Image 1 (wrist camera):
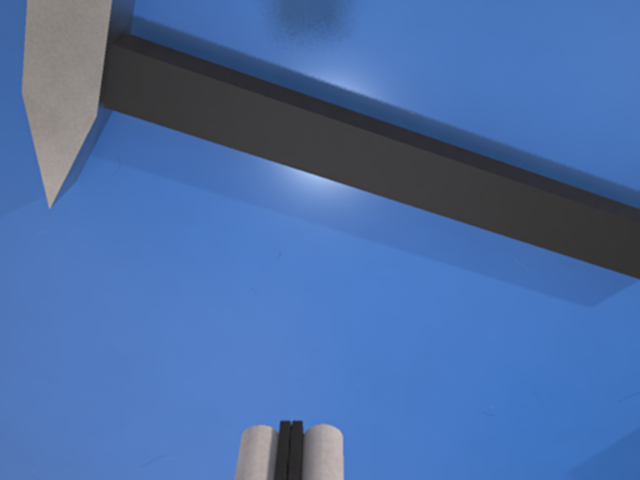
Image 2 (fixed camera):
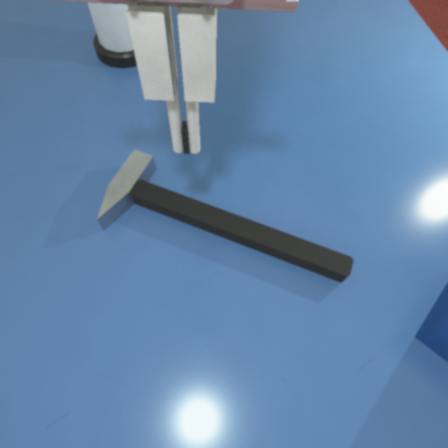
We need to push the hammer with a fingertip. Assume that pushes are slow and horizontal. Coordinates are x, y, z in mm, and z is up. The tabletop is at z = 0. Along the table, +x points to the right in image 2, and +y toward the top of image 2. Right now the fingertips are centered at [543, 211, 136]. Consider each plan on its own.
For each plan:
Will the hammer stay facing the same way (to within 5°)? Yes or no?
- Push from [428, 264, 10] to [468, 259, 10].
Yes
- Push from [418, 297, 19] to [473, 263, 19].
Yes
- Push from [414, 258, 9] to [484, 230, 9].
No
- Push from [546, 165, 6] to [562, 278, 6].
No
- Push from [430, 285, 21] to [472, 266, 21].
Yes
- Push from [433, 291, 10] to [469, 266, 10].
Yes
